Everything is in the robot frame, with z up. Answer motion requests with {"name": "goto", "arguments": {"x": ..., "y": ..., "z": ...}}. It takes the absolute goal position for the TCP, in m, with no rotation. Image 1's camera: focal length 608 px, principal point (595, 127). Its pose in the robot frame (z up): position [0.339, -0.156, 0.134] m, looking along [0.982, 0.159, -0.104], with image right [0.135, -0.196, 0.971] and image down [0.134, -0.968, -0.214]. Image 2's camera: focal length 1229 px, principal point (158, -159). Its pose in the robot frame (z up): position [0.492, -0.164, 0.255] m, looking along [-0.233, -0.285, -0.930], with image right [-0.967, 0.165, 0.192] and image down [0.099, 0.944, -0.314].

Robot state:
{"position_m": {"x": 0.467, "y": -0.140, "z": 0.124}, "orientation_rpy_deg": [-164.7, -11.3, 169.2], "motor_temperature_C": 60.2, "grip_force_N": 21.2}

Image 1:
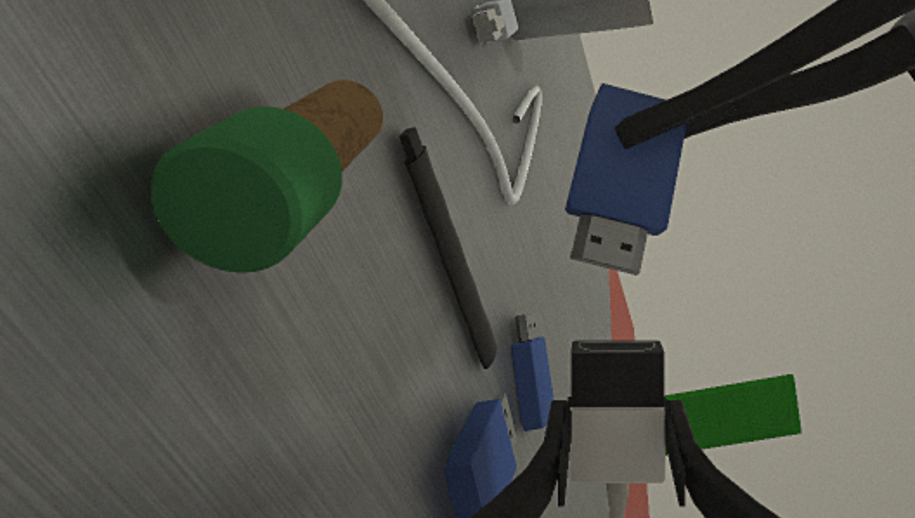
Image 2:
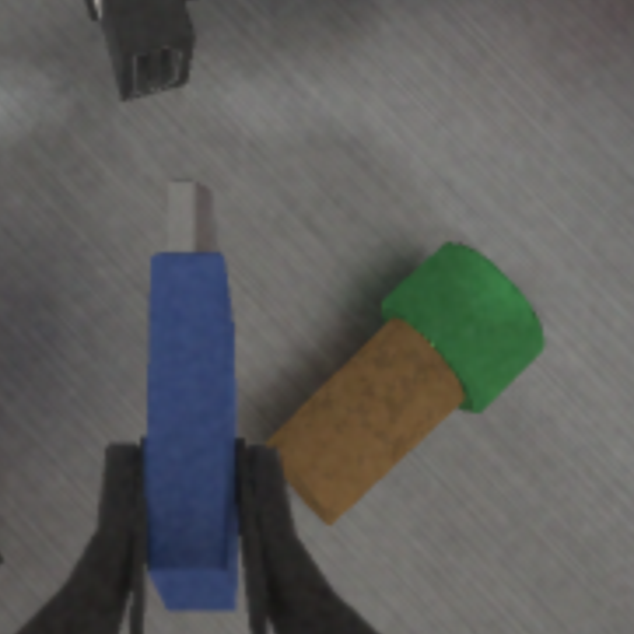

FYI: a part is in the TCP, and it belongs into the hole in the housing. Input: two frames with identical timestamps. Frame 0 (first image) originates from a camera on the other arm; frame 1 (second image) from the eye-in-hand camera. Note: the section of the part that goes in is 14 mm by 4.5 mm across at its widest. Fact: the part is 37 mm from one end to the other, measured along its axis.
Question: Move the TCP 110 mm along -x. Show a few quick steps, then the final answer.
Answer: Now at {"x": 0.467, "y": -0.140, "z": 0.124}
Move by {"x": -0.110, "y": 0.000, "z": 0.000}
x: 0.467 - 0.110 = 0.357
y: -0.140 + 0.000 = -0.140
z: 0.124 + 0.000 = 0.124
So: {"name": "goto", "arguments": {"x": 0.357, "y": -0.140, "z": 0.124}}
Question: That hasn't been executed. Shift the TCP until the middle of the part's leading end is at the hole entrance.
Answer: {"name": "goto", "arguments": {"x": 0.468, "y": -0.156, "z": 0.123}}
